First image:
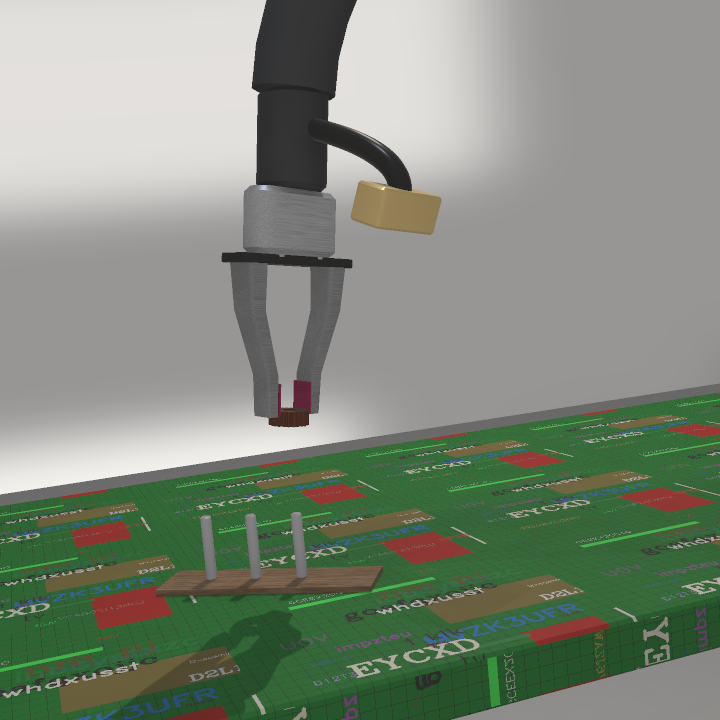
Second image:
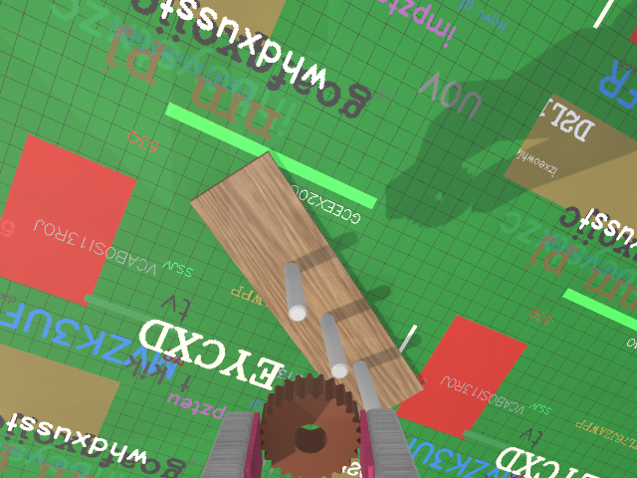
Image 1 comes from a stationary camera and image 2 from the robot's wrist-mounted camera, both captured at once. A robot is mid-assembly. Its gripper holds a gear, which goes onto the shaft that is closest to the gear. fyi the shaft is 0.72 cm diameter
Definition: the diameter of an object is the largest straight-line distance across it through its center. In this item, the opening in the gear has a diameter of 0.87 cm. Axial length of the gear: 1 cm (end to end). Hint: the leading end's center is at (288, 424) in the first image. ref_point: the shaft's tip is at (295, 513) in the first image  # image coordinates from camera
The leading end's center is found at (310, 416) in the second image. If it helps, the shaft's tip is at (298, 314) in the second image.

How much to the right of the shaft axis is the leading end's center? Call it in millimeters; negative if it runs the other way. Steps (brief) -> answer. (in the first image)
Leading end at (288, 424), shaft at (295, 513)
Gap along the axis ≈ 59.3 mm
Pushed straight on, it lands at (297, 512)
Its miss has a component of 1.4 px to the right
Scale that way ≈ 1.52 px/mm
Offset = 1.4 / 1.52 = 0.9 mm
Answer: +0.9

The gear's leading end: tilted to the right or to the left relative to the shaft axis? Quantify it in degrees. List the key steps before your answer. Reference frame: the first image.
Leading end at (288, 424)
10 mm back along its center line: (288, 409)
If it were straight, that would be at (287, 409)
The difference has a component of 1.8 px to the right
At about 1.53 px/mm, that's 1.8 / 1.53 = 1.2 mm
Its rear end leans asin(1.2 / 10) = 7° that way, so its leading end points to the left
Answer: left, 7°
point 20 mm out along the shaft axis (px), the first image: (293, 483)
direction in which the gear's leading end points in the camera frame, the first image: [-0.02, 1.00, 0.06]
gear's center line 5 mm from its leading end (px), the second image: (310, 427)
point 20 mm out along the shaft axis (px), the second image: (302, 341)
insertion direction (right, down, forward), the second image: [-0.11, -0.34, 0.93]
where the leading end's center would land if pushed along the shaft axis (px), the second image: (296, 313)

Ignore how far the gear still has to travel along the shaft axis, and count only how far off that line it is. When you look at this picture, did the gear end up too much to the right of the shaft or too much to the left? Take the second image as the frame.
left

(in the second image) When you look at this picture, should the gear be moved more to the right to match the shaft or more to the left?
right
